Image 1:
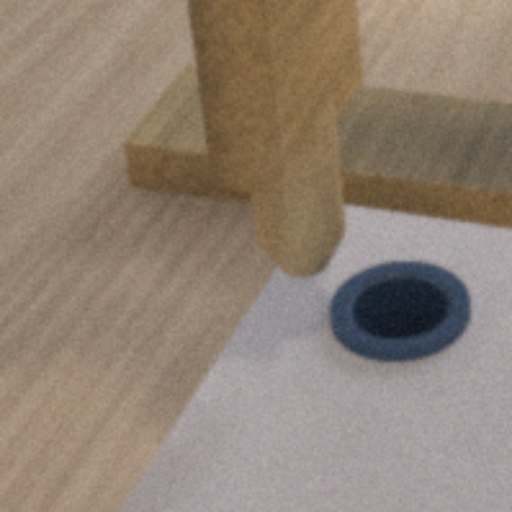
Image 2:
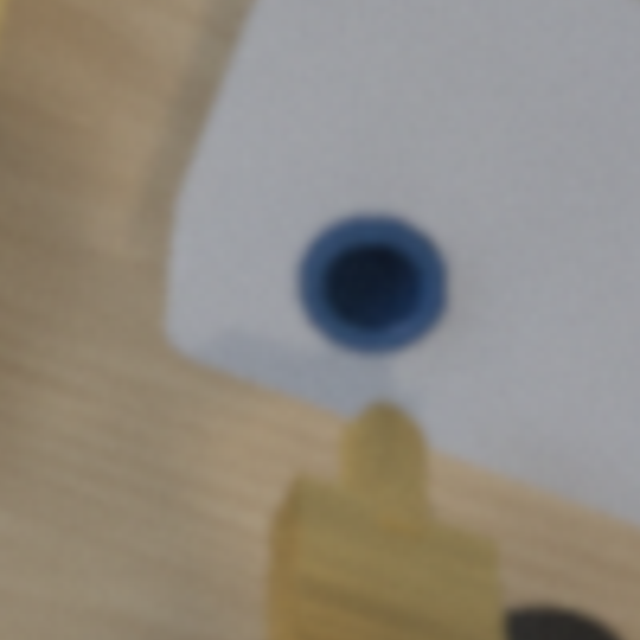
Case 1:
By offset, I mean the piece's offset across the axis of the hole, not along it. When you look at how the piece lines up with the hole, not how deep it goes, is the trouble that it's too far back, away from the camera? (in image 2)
Yes
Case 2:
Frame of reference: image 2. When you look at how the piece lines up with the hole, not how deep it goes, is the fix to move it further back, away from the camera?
No
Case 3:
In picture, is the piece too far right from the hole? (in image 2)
Yes
